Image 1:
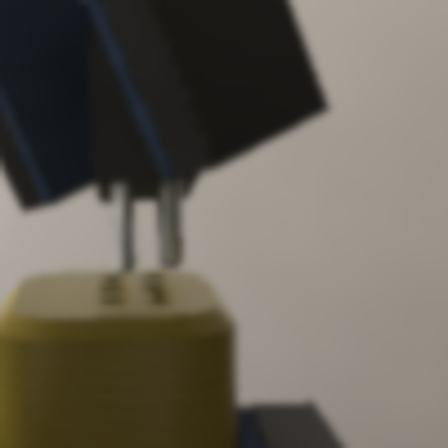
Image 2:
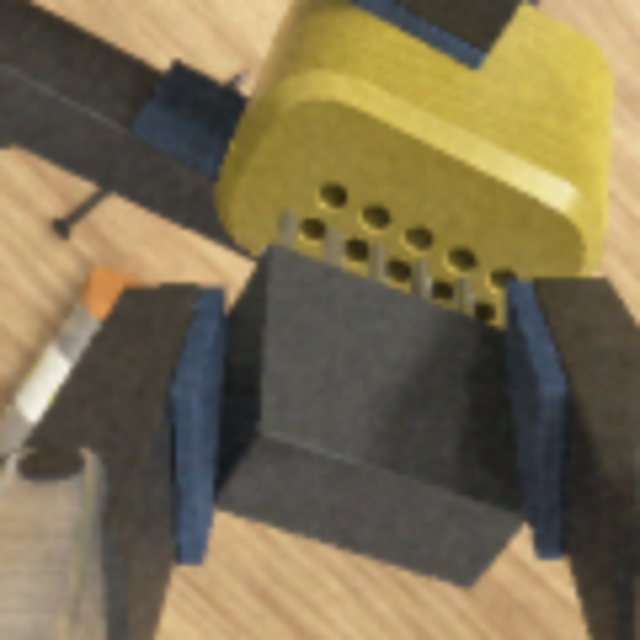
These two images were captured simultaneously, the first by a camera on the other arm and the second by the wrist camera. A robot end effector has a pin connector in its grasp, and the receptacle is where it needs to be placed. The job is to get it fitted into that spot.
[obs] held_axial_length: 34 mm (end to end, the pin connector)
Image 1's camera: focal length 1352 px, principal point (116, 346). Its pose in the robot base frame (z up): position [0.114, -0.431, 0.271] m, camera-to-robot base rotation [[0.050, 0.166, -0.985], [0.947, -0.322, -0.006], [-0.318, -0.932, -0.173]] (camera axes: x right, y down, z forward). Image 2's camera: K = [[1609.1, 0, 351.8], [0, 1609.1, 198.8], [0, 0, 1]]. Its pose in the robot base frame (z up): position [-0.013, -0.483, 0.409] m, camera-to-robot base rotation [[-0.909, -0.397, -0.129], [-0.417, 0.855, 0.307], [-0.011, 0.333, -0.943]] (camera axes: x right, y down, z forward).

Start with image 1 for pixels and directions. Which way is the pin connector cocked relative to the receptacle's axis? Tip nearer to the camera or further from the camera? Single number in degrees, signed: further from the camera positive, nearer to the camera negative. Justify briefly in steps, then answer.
If it were straight, the pin connector would be seen about 83° from end-on
It's seen about 92° from end-on
Its rear end leans 92 - 83 = 9° further from the camera, so its tip points nearer to the camera
Answer: -9

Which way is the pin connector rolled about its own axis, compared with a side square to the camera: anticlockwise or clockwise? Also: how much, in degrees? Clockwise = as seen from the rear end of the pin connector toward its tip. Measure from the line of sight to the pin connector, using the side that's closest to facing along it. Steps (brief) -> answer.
Across its tip, its midline runs from (117, 268) to (179, 266)
Square to the camera, that would run from (117, 268) to (179, 265)
So it's rolled about 1° anticlockwise
Answer: 1° anticlockwise

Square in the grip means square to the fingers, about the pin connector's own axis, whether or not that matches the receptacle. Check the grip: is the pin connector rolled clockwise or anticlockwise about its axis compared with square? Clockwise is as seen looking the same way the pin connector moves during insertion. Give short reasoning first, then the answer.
Across its tip, its midline runs from (117, 268) to (179, 266)
Square in the fingers, that would run from (121, 267) to (175, 266)
So it's rolled about 27° clockwise
Answer: Clockwise

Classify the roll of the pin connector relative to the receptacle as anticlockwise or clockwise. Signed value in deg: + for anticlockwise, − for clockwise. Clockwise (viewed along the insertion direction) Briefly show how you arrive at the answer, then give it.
Across its tip, its midline runs from (117, 268) to (179, 266)
Matched to the receptacle, that would run from (117, 268) to (179, 266)
So it's rolled about 0°
Answer: 0

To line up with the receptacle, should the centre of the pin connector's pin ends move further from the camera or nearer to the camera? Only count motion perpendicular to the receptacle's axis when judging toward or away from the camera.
Further

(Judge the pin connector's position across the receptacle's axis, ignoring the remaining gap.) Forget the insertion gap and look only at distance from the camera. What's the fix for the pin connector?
Move it away from the camera.
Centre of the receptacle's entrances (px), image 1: (135, 288)
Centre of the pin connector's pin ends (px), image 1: (148, 267)
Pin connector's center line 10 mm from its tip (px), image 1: (144, 179)
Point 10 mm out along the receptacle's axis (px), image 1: (133, 202)
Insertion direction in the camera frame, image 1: [0.02, 0.98, 0.19]
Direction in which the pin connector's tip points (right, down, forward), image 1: [0.04, 1.00, 0.02]
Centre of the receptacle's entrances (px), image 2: (408, 256)
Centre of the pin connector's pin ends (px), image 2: (366, 267)
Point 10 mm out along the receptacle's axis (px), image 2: (395, 315)
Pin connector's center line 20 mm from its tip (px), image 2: (368, 403)
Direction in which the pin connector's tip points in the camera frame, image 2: [0.00, -0.62, 0.79]
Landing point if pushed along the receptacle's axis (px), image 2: (370, 250)
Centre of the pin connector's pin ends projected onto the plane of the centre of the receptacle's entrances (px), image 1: (148, 292)
